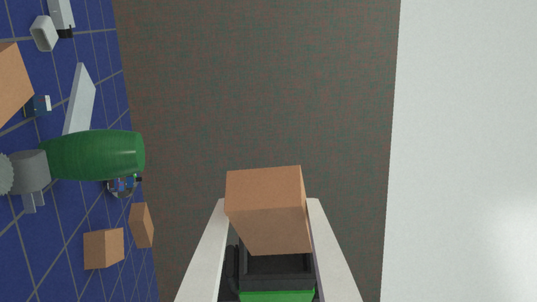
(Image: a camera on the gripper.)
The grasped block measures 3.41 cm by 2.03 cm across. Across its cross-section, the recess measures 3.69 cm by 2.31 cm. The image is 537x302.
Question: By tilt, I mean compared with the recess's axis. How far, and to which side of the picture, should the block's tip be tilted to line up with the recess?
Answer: 9.3° to the left

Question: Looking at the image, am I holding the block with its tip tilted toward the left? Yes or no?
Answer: No

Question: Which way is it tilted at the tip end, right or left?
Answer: right

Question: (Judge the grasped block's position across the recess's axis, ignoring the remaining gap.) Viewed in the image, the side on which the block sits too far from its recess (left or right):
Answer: Right

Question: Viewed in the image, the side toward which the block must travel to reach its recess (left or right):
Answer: Left
